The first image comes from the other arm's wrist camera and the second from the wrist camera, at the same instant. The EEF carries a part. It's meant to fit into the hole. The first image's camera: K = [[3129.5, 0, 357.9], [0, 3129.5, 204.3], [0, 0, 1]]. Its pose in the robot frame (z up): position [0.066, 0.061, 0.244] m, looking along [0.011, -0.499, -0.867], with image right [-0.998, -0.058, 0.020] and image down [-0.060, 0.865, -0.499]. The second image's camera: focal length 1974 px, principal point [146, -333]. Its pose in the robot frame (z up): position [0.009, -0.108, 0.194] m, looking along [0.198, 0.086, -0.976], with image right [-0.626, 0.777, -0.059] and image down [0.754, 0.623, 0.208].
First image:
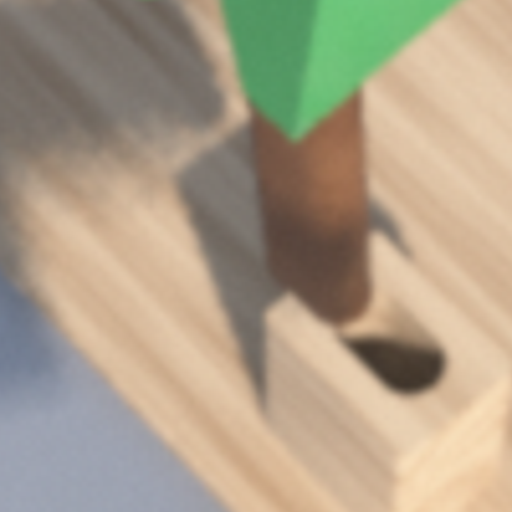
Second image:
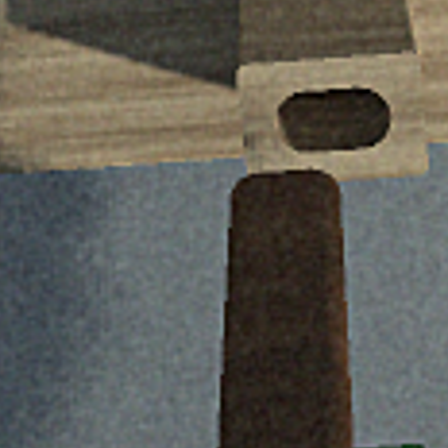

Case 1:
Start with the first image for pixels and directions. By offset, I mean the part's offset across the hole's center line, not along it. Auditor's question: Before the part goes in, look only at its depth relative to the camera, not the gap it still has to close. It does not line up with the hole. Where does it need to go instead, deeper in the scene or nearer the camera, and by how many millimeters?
Nearer the camera, 1.2 mm
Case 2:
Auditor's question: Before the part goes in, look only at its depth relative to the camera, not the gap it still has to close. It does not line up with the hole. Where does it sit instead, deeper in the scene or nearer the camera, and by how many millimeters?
Deeper in the scene, 1.2 mm
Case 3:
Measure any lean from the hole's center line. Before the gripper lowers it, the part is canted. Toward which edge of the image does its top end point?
Left
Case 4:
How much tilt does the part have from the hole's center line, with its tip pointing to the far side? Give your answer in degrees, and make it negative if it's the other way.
1
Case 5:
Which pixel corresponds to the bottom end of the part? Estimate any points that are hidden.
[319, 281]
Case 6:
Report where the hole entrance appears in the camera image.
[388, 341]
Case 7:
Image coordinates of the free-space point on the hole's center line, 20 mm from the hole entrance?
[396, 216]
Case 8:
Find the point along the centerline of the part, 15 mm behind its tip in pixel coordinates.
[311, 187]
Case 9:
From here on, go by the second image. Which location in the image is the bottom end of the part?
[285, 193]
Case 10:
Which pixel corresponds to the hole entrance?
[332, 120]
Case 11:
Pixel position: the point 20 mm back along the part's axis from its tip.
[285, 323]
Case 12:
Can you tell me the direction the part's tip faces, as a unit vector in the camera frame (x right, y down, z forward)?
[0.07, -0.26, 0.96]
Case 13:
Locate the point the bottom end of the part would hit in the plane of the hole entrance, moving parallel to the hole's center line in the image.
[284, 156]
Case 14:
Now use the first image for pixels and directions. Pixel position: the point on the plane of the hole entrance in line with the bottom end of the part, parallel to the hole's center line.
[318, 325]
